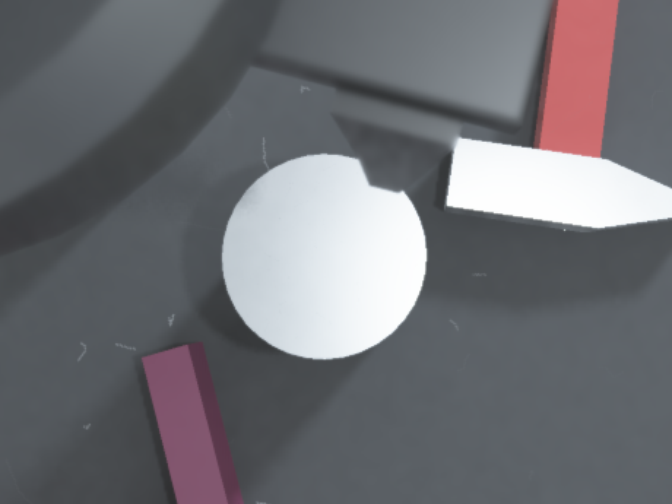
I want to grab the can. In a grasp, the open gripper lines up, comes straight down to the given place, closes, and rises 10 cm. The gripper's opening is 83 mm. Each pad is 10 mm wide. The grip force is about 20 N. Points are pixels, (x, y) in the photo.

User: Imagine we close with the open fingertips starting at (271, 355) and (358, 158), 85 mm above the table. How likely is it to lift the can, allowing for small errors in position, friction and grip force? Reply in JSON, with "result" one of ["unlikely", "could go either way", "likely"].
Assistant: {"result": "likely"}
